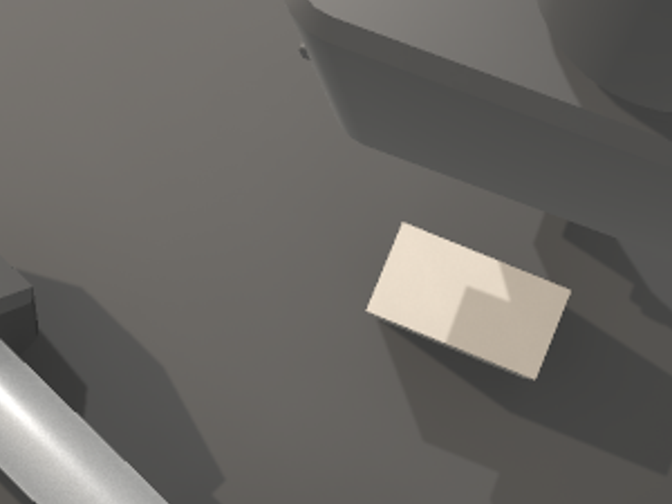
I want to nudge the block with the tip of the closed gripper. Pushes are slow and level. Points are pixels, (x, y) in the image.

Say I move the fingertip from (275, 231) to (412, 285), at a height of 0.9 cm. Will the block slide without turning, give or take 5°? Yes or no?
Yes
